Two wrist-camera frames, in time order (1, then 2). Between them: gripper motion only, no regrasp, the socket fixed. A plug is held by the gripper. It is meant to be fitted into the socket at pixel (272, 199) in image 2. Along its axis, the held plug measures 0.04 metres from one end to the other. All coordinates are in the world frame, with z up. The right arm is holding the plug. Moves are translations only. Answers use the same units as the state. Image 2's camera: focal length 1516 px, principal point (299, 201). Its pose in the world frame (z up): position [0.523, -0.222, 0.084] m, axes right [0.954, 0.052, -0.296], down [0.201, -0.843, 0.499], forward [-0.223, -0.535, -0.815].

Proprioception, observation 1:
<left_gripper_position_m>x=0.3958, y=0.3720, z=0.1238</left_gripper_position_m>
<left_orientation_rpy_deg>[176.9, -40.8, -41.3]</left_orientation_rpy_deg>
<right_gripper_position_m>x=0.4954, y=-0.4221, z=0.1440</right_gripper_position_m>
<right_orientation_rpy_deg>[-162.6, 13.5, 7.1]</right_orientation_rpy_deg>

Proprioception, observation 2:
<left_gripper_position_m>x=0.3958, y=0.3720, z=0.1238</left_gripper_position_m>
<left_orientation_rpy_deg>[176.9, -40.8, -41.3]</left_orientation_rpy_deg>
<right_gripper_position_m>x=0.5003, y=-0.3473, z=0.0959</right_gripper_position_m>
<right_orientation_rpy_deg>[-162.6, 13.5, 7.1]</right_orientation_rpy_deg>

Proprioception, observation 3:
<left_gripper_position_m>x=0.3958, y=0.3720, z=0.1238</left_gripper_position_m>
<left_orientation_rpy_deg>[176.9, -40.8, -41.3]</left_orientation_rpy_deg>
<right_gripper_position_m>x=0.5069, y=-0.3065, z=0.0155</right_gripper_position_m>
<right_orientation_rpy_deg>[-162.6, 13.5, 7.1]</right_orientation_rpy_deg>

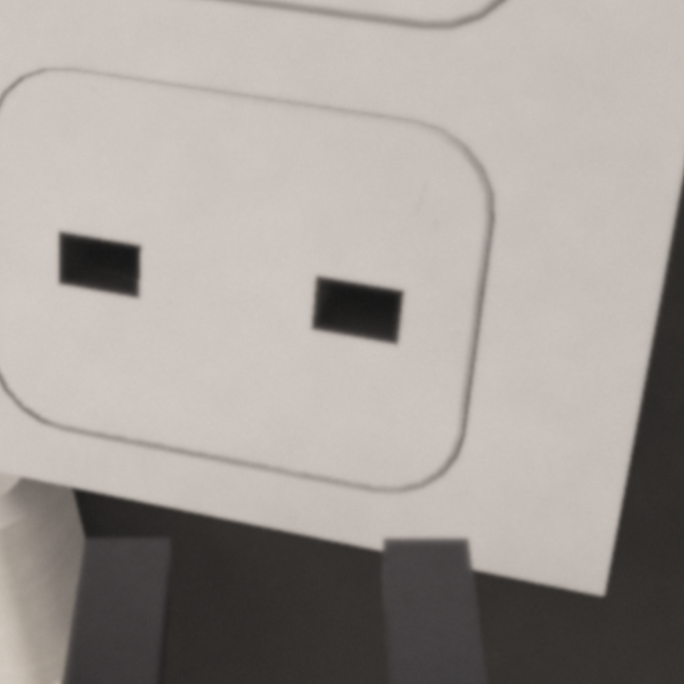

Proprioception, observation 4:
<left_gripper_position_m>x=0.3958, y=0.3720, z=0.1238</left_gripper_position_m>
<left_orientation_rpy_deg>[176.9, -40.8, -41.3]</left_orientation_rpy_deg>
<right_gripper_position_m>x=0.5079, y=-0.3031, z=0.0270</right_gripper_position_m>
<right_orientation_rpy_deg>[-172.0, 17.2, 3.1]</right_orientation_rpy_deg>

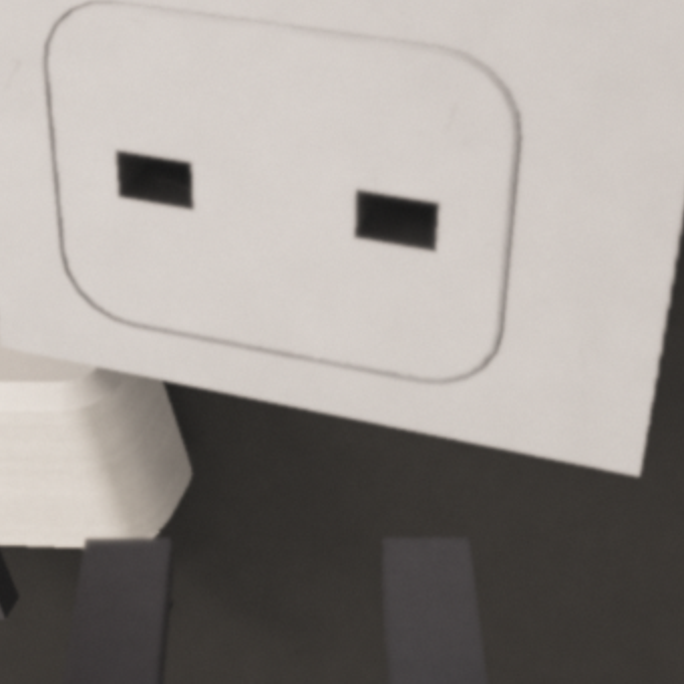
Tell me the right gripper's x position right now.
0.5079
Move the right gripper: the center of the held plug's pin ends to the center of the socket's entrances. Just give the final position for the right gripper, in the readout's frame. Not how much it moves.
x=0.4980, y=-0.2905, z=-0.0006
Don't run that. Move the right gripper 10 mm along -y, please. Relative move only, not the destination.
x=0.0000, y=-0.0100, z=0.0000
